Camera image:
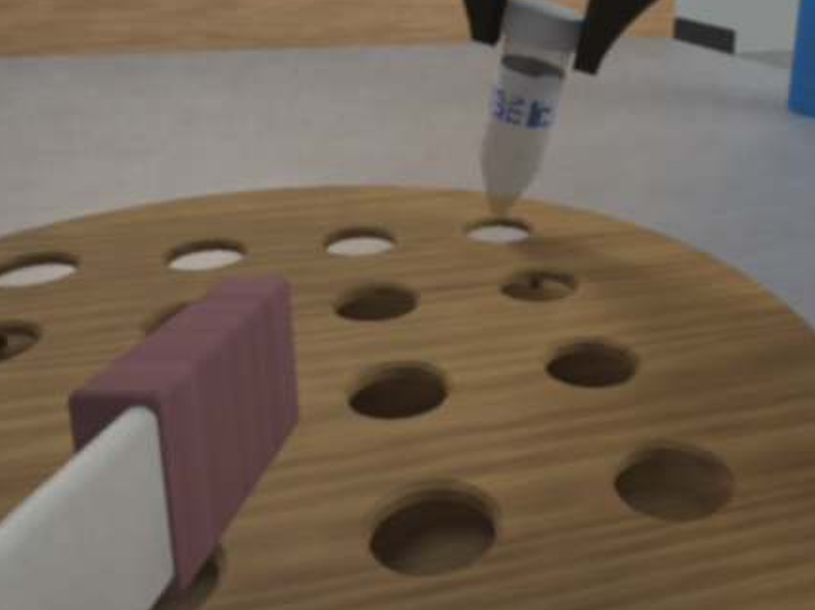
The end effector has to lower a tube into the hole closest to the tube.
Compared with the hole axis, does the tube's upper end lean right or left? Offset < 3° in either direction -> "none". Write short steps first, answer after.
Leading end at [497, 212]
50 mm back along its center line: [536, 53]
If it were straight, that would be at [498, 46]
The difference has a component of 37.5 px right
At about 3.55 px/mm, that's 37.5 / 3.55 = 10.6 mm
Its upper end leans asin(10.6 / 50) = 12° that way, so its leading end points left
Answer: Right
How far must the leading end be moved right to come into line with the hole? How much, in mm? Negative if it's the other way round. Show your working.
Leading end at [497, 212], hole at [498, 228]
Gap along the axis ≈ 5.9 mm
Pushed straight in, it lands at [497, 230]
Its miss has a component of 1.1 px left
Scale that way ≈ 3.29 px/mm
Offset = 1.1 / 3.29 = 0.3 mm
Answer: 0.3
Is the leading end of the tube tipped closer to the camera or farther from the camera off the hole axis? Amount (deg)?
Farther, 4°
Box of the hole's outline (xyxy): [465, 216, 531, 240]
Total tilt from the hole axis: 13°
